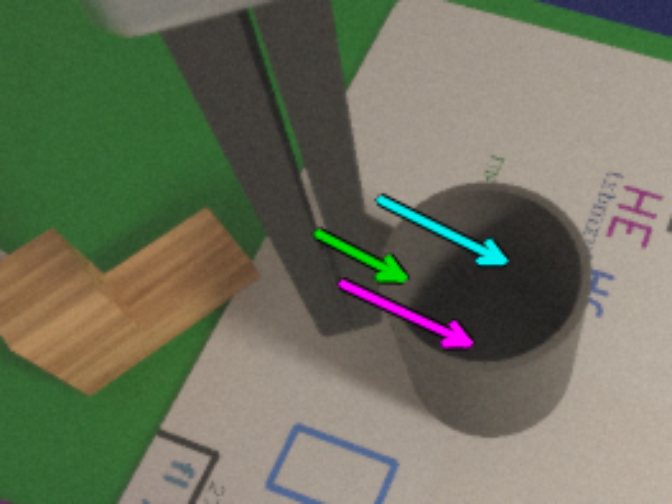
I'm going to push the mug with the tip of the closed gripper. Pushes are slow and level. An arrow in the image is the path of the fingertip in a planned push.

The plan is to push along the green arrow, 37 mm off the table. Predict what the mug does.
It slides along with almost no turn.
